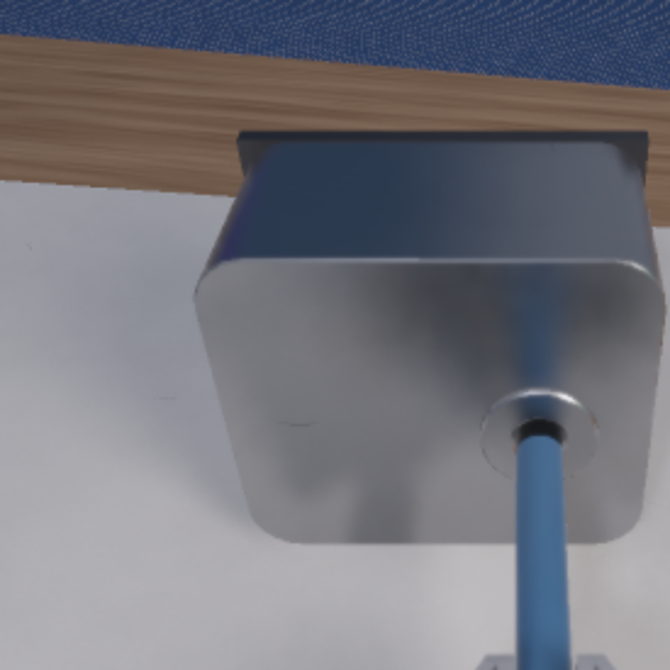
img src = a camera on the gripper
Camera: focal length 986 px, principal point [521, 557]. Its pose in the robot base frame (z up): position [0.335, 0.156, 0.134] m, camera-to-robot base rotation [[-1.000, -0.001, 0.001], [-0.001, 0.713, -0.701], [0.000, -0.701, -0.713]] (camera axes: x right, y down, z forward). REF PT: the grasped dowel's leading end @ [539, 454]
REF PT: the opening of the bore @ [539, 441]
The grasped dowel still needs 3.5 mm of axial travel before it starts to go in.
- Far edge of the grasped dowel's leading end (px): [539, 471]
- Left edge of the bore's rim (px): [514, 441]

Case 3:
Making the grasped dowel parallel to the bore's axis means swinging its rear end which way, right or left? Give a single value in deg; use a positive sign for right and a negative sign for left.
0

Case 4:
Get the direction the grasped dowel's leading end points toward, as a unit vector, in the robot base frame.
[0.00, -1.00, 0.00]
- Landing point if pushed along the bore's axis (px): [539, 441]

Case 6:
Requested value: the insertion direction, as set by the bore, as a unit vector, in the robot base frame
[0.00, -1.00, 0.00]
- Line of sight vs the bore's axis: 39°
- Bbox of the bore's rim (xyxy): [514, 421, 563, 459]
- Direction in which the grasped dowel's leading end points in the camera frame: [0.00, -0.71, 0.70]
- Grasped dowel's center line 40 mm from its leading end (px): [542, 634]
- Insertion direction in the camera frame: [0.00, -0.71, 0.70]
